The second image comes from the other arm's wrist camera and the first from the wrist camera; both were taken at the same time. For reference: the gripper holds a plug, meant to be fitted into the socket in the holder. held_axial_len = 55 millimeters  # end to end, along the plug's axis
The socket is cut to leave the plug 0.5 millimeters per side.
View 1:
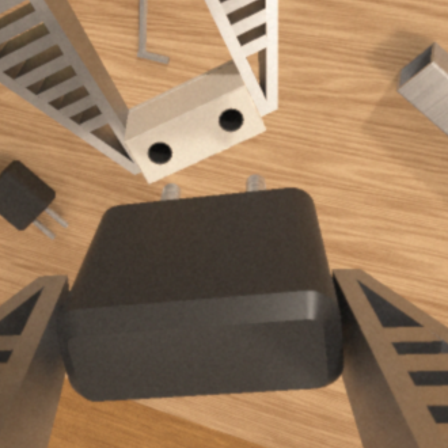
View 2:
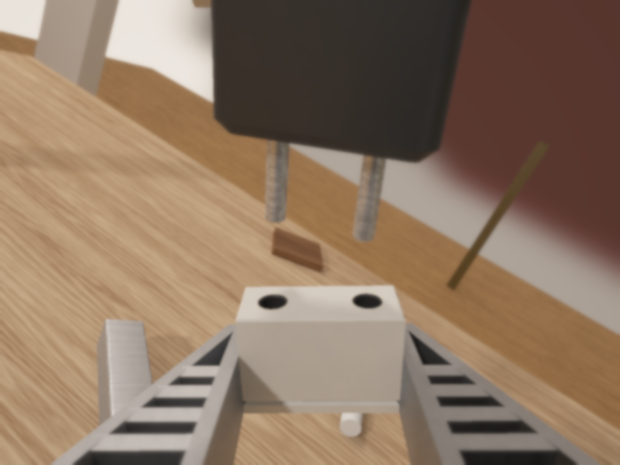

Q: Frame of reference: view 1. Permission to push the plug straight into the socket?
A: Not yet. Tilt the plug's rear end 6° to the right and 2° further from the camera, pivoting on its tip. Turn it 17° anticlockwise, as seen from its rear end. Shift the plug 2.7 mm to the left and 7.1 mm nearer to the camera. Then guide it straight in.
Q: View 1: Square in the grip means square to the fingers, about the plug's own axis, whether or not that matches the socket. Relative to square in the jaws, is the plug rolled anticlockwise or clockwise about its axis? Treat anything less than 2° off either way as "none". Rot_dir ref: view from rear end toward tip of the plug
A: anticlockwise
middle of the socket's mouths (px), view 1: [195, 137]
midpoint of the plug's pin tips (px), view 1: [213, 186]
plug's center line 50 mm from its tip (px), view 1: [198, 339]
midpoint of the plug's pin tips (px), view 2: [317, 229]
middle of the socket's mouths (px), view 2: [319, 301]
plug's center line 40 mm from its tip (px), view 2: [337, 11]
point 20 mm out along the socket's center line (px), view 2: [318, 206]
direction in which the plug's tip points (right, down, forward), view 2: [-0.07, 0.90, 0.44]
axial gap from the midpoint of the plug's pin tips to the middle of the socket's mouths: 12.6 mm
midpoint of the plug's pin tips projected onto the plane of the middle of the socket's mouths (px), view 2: [318, 283]
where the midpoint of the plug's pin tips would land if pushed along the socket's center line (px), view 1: [209, 162]
